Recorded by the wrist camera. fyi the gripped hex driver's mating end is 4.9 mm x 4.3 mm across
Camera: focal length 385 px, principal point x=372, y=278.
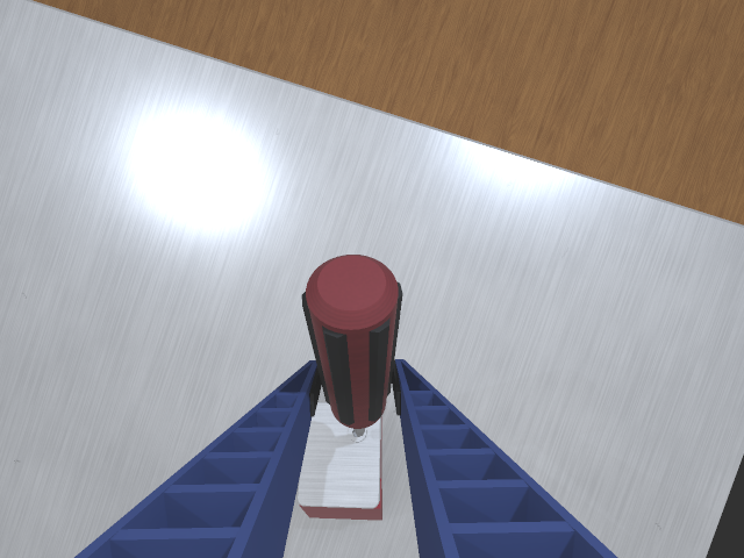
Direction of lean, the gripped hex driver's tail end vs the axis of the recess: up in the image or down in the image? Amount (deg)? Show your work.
Tip at x=359, y=431
50 mm back along its center line: x=357, y=391
If it were straight, that would be at x=348, y=414
The difference has a component of 23.0 px up in the image
At about 2.88 px/mm, that's 23.0 / 2.88 = 8.0 mm
Its tail end leans asin(8.0 / 50) = 9° that way, so its tip points down in the image
=> 9 deg up

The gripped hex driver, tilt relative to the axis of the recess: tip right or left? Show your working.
Tip at x=359, y=431
50 mm back along its center line: x=357, y=391
If it were straight, that would be at x=348, y=414
The difference has a component of 8.5 px right
At about 2.77 px/mm, that's 8.5 / 2.77 = 3.1 mm
Its tail end leans asin(3.1 / 50) = 4° that way, so its tip points left
=> left
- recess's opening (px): x=357, y=432
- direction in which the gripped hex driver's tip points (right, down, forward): [-0.01, 0.60, 0.80]
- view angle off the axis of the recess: 8 deg
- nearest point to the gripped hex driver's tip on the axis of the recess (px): x=355, y=429
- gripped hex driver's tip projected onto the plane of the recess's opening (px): x=361, y=433
